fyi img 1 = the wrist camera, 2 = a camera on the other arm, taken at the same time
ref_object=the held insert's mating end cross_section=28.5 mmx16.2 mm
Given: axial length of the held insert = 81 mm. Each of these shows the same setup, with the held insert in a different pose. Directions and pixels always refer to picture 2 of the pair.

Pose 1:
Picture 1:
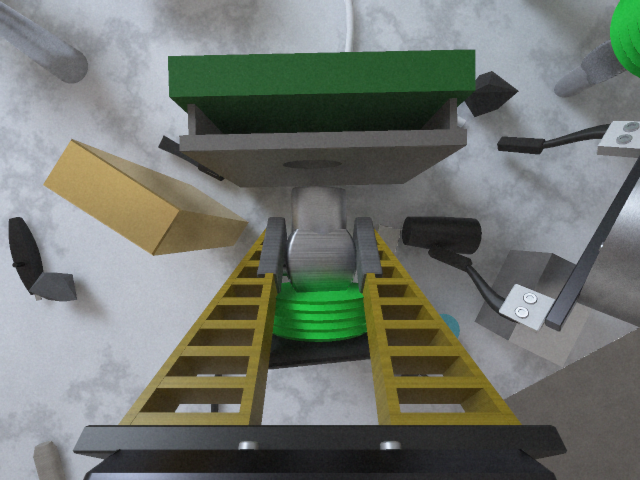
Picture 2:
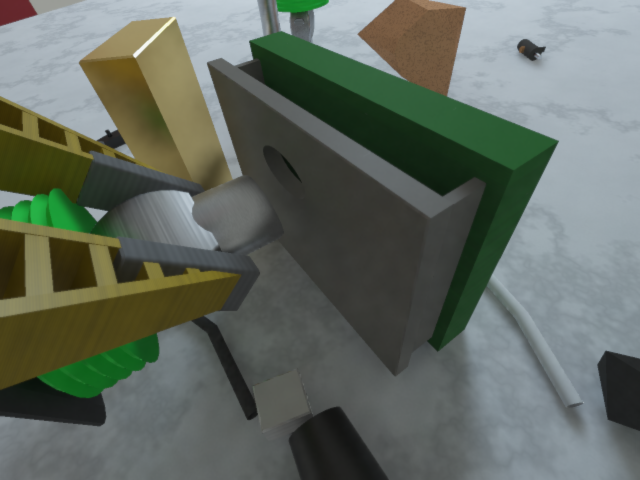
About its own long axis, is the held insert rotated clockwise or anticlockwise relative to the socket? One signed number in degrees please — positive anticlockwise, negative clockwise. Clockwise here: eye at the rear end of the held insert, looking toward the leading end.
-12
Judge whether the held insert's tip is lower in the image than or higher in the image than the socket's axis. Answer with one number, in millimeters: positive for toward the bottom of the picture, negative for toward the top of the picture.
7.3
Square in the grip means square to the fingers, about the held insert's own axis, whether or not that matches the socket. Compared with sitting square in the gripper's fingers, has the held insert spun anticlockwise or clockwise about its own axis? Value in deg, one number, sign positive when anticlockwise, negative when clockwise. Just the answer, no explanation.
-12
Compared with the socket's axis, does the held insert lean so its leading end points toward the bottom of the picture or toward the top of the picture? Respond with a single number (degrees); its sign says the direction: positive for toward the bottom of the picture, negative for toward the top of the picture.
1
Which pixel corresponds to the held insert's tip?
[264, 204]
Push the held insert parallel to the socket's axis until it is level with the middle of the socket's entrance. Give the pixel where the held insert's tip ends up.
[290, 191]

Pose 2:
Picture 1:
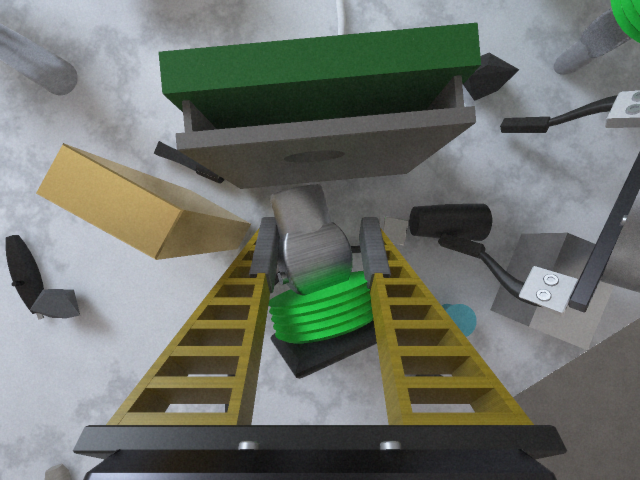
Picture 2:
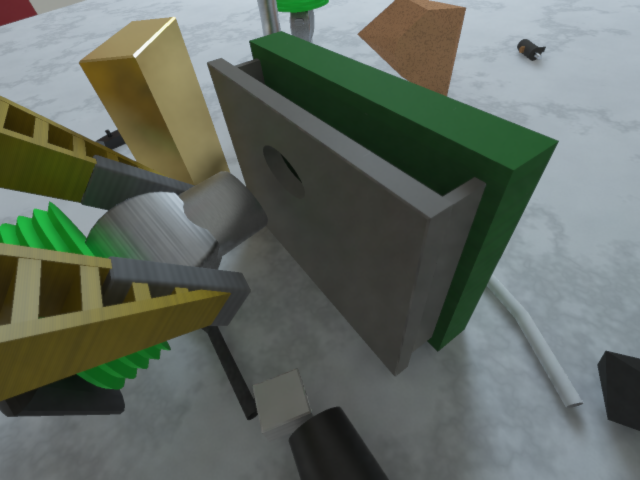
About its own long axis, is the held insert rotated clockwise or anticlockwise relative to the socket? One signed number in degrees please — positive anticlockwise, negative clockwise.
-21
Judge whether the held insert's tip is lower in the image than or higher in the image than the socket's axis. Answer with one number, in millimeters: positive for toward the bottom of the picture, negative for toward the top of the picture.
2.5
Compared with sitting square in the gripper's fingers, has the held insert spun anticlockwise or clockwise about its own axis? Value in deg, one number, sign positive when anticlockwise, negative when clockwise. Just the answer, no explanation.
-21
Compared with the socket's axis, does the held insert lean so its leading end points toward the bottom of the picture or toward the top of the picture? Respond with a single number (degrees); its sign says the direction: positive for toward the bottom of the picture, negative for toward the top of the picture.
-6
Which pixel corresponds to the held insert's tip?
[245, 197]
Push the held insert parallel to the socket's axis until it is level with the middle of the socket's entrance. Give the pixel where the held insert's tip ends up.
[274, 183]

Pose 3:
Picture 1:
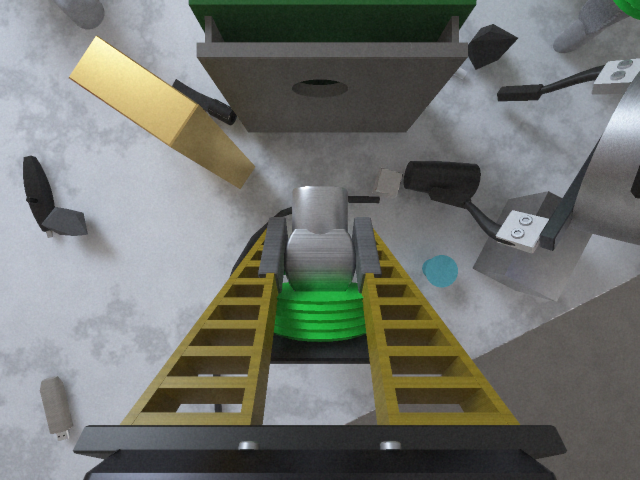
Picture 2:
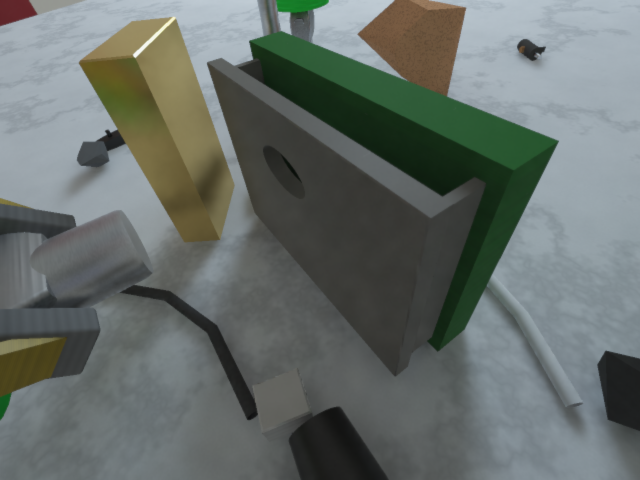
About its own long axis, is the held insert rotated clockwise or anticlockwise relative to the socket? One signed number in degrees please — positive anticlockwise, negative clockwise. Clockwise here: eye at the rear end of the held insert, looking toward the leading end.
0
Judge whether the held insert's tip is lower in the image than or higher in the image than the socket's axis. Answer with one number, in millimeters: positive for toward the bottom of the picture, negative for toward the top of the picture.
0.0
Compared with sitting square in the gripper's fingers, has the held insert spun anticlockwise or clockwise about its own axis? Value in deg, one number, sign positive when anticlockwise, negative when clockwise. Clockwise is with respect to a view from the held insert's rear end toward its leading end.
0
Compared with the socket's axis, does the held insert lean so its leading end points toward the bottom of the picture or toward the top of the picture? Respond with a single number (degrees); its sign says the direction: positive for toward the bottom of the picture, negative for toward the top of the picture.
0
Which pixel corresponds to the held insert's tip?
[136, 240]
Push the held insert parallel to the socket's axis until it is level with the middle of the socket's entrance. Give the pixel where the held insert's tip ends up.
[282, 171]

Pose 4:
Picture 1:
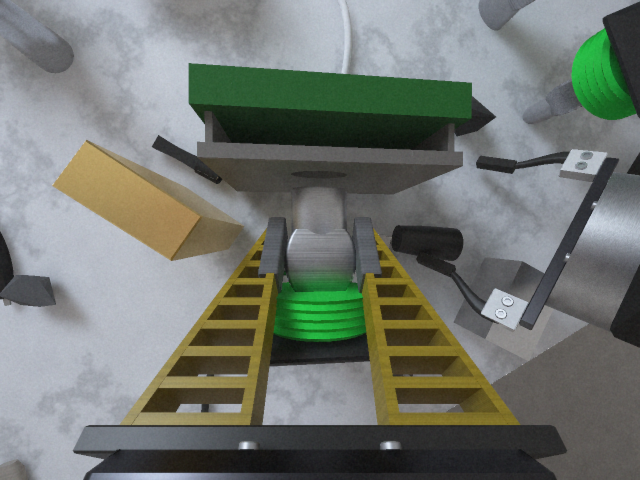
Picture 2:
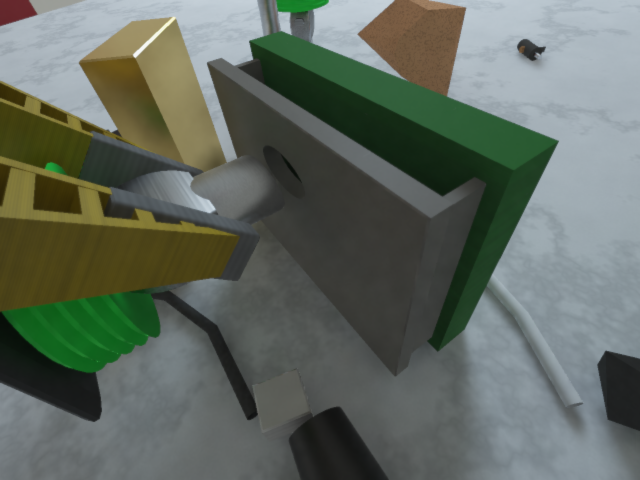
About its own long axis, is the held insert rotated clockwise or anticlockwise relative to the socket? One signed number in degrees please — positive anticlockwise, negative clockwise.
0
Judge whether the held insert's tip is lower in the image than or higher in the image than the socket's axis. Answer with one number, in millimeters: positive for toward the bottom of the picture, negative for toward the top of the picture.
0.1
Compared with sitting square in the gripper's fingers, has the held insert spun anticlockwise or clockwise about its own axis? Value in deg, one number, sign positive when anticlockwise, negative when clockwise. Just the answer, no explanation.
-6
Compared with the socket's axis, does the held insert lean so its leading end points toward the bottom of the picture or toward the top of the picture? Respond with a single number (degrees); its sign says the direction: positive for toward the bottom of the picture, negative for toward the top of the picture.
0
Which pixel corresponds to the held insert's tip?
[264, 180]
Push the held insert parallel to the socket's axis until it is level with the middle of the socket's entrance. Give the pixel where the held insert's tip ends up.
[282, 172]

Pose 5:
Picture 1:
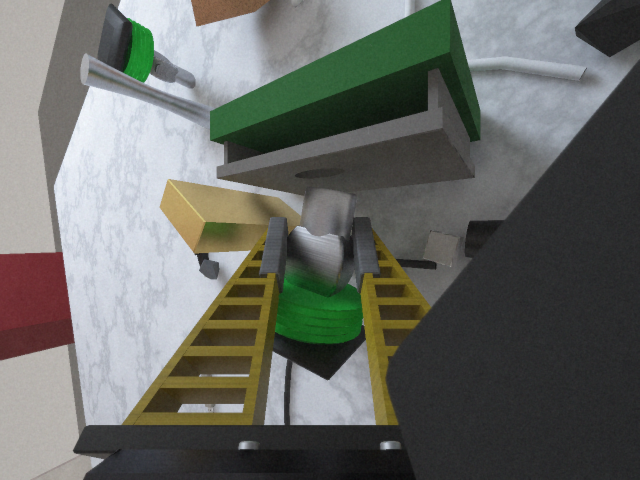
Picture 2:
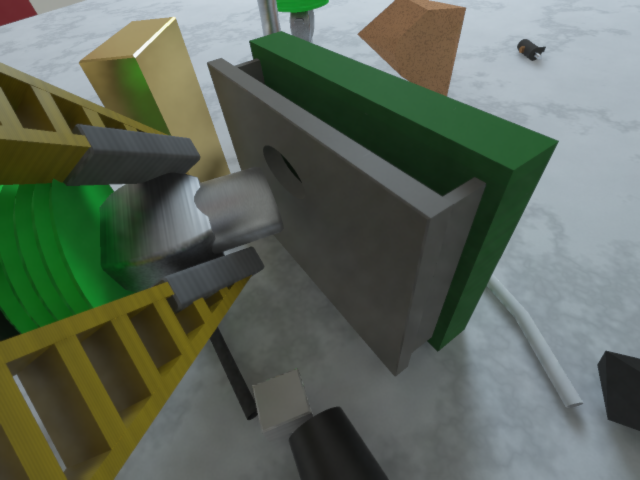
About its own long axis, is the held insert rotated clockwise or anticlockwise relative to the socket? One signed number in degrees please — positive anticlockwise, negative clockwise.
-7
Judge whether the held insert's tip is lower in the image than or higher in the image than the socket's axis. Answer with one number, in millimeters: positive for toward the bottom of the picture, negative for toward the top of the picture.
6.0
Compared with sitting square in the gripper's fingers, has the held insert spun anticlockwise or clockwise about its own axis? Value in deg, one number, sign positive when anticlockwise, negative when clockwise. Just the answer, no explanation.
29
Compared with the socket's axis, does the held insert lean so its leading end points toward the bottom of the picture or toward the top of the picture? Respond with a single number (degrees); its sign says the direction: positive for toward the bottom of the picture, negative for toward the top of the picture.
8
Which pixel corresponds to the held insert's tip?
[270, 197]
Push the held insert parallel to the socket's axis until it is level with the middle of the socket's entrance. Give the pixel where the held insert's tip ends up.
[291, 186]

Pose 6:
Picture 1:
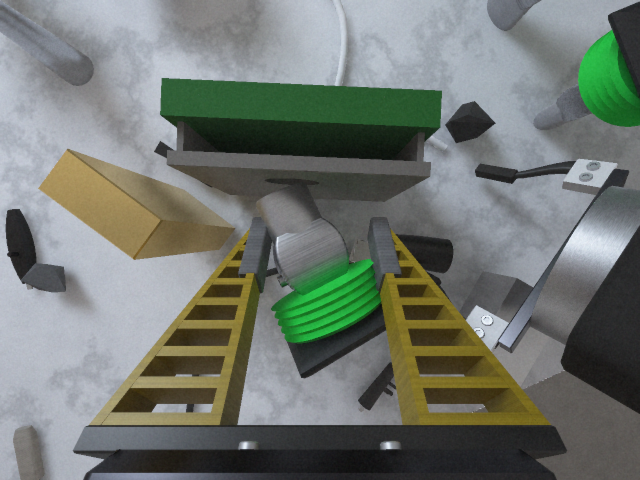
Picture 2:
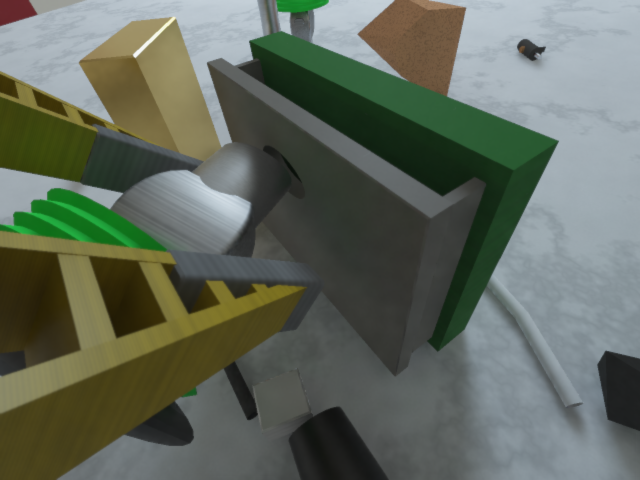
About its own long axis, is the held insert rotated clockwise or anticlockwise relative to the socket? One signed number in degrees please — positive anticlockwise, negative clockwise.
-14
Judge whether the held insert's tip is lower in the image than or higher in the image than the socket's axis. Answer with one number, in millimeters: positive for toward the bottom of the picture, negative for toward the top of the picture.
-5.3
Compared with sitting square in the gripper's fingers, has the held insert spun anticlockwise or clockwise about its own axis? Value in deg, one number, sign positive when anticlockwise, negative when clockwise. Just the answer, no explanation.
-14
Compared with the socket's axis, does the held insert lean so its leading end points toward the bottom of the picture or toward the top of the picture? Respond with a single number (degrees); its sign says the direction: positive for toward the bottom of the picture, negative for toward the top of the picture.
-16
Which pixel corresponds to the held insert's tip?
[258, 165]
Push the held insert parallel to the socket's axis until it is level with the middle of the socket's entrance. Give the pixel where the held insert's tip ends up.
[273, 158]
